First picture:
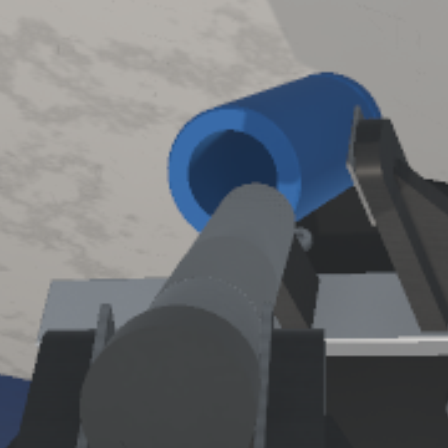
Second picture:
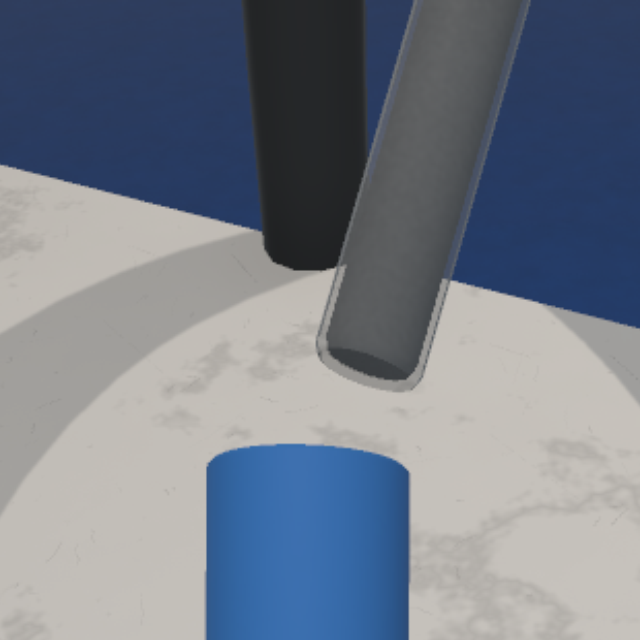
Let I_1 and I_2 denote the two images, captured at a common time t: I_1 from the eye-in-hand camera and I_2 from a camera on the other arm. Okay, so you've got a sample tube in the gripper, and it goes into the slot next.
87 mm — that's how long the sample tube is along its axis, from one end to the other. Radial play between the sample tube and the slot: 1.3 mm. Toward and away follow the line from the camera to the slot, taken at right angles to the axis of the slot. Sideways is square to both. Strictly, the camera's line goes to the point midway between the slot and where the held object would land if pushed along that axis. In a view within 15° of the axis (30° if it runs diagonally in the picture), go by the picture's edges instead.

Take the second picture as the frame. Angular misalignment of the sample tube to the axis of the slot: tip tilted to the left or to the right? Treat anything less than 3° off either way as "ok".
Left
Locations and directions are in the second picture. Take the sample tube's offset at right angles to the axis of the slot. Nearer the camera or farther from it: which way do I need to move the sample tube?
Farther from it.
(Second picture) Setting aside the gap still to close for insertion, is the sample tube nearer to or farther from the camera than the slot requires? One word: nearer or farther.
nearer
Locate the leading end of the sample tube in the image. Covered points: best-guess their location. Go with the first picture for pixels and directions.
[256, 221]
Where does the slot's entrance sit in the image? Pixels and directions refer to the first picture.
[232, 177]
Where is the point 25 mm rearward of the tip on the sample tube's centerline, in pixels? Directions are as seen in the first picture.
[240, 255]
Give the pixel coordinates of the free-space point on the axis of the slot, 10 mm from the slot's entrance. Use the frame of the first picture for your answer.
[204, 190]
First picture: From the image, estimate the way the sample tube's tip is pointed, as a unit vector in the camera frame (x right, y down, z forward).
[-0.04, -0.26, 0.96]
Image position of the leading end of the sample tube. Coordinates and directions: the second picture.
[366, 370]
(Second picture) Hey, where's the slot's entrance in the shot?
[309, 468]
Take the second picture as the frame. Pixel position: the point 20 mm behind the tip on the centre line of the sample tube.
[428, 156]
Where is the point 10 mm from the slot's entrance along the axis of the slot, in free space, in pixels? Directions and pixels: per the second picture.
[310, 358]
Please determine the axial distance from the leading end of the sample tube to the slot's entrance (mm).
7.6 mm
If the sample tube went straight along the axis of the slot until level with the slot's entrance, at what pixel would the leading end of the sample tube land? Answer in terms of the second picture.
[365, 457]
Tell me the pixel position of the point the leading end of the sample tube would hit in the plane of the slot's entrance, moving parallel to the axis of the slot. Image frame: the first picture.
[275, 210]
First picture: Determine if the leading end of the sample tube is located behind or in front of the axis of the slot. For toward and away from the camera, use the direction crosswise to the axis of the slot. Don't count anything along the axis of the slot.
In front
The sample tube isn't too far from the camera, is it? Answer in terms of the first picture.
No, it isn't.
